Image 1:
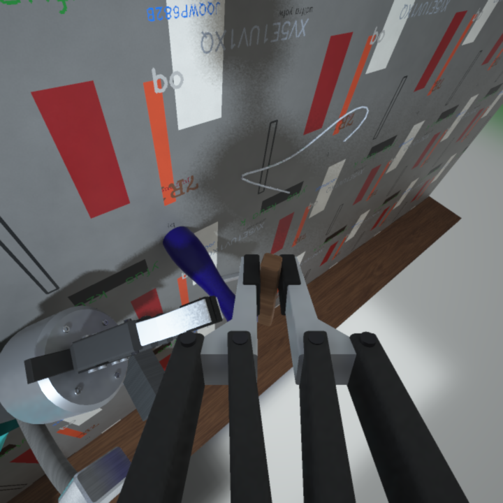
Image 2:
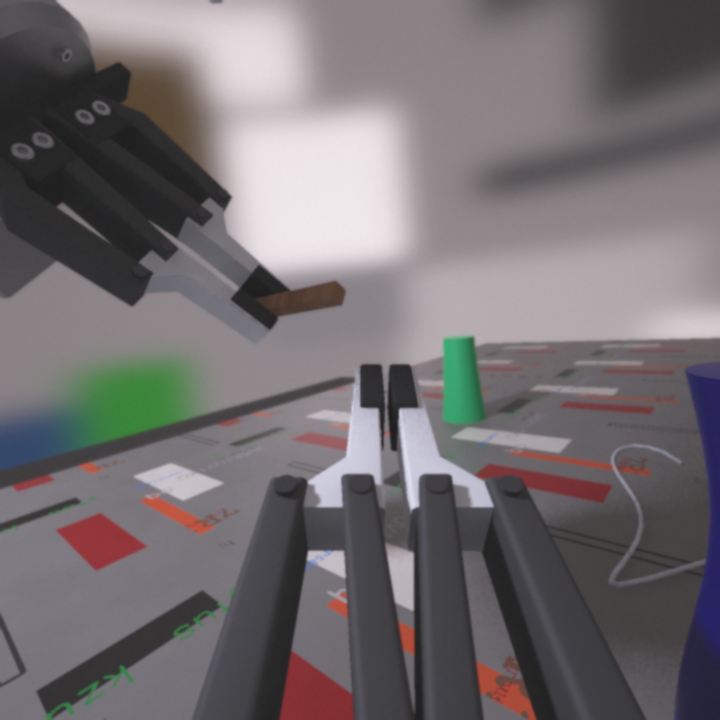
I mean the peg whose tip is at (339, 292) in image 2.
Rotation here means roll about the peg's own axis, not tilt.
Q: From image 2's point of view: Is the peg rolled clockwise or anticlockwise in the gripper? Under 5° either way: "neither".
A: Anticlockwise

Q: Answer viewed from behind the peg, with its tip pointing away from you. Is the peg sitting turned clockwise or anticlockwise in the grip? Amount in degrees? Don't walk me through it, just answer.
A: 18° clockwise

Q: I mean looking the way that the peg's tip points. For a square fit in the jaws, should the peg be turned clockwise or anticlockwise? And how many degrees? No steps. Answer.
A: 18° anticlockwise

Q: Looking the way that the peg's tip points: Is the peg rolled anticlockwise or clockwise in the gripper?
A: Clockwise

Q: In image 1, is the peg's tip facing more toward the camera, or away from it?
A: Away
